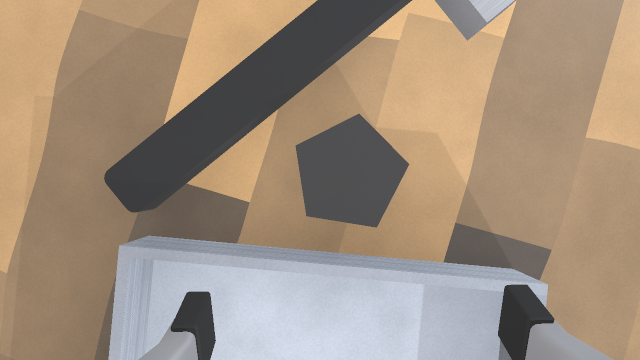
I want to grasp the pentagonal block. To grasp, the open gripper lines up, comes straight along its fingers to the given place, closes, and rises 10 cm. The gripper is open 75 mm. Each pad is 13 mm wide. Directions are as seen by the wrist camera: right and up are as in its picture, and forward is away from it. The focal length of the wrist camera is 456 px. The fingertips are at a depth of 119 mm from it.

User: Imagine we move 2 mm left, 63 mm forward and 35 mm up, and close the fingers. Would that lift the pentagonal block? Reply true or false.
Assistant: true
